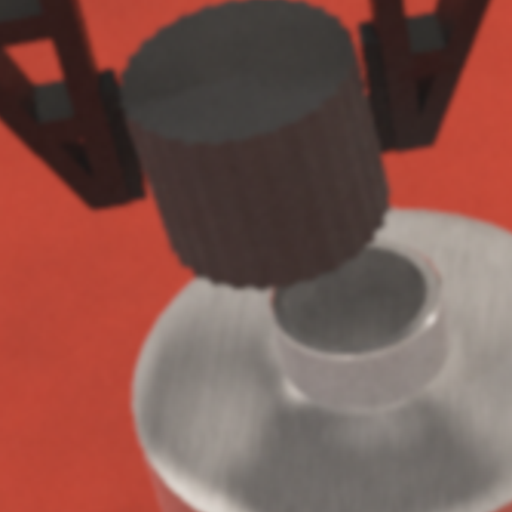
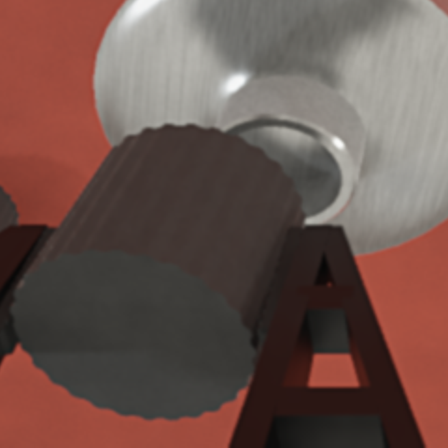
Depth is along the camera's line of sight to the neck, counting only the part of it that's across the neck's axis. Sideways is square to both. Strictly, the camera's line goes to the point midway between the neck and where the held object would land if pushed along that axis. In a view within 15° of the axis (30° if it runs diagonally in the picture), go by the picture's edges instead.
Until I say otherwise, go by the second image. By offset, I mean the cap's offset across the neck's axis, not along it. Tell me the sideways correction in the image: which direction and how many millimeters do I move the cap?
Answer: Right, 9 mm
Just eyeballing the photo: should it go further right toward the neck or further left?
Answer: It should go further right.
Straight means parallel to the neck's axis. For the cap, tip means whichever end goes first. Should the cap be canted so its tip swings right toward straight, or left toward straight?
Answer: Left
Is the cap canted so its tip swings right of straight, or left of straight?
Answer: Right
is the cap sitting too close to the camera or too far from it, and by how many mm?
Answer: too close to the camera, 2 mm
